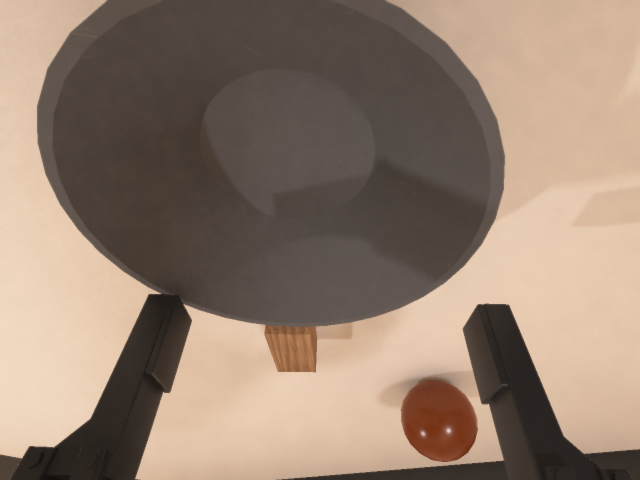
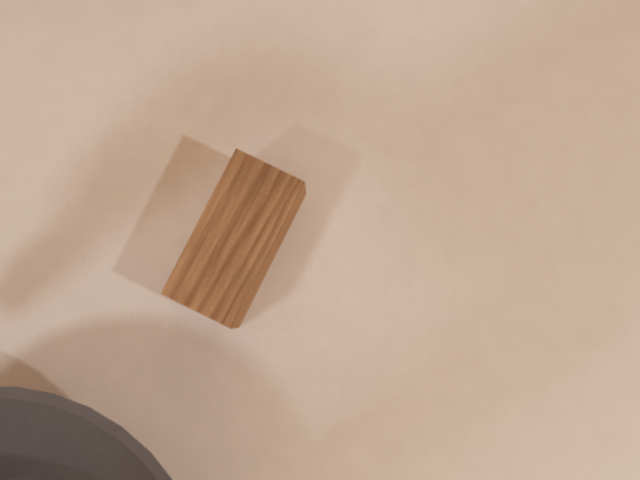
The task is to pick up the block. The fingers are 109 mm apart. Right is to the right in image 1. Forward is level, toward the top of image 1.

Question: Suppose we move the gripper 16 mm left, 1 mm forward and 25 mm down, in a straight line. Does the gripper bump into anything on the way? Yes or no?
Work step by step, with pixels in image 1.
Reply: Path of the gripper's tip: [326, 312] to [290, 258]
Height above the table: 47 mm to 22 mm
After 9 mm, a finger hits the bowl at [184, 303].
Answer: Yes
